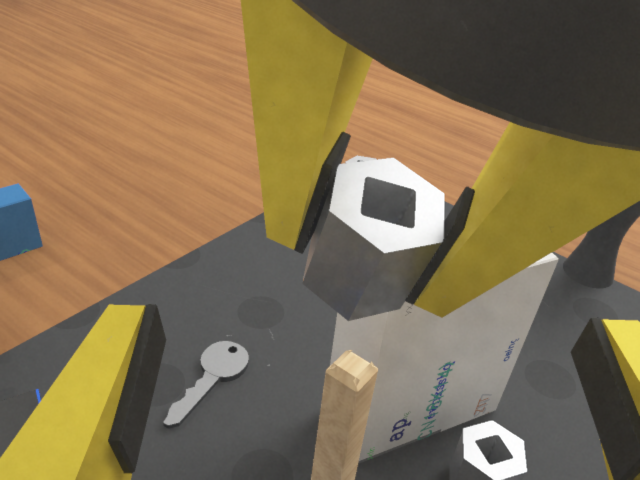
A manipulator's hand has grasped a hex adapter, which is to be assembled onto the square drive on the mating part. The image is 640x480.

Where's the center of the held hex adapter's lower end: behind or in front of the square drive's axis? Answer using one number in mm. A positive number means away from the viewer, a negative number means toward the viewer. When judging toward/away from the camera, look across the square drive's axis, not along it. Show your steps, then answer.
Bottom at (354, 273), square drive at (353, 364)
Gap along the axis ≈ 29.2 mm
Pushed straight on, it lands at (339, 368)
Its miss has a component of 6.6 px toward the viewer
Scale that way ≈ 3.2 px/mm
Offset = 6.6 / 3.2 = 2.1 mm
Answer: -2.1
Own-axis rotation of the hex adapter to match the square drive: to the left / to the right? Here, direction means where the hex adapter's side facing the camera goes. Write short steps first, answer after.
Across its bottom, its midline runs from (306, 261) to (401, 286)
Matched to the square drive, that would run from (317, 243) to (392, 305)
So it's rolled about 31° to the right
Answer: left
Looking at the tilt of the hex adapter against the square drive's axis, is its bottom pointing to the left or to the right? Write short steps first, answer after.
Bottom at (354, 273)
20 mm back along its center line: (384, 211)
If it were straight, that would be at (367, 191)
The difference has a component of 20.4 px to the right
At about 5.47 px/mm, that's 20.4 / 5.47 = 3.7 mm
Its top leans asin(3.7 / 20) = 11° that way, so its bottom points to the left
Answer: left
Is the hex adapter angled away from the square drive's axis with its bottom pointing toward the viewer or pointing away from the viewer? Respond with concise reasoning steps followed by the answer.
If it were straight, the hex adapter would be seen about 51° from end-on
It's seen about 39° from end-on
Its top leans 51 - 39 = 12° toward the viewer, so its bottom points away from the viewer
Answer: away
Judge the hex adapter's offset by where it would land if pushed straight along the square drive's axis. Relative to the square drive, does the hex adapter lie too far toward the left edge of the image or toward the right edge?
It lies too far toward the left edge.
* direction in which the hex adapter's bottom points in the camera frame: [-0.23, 0.61, 0.76]
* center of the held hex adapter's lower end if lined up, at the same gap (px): (369, 270)
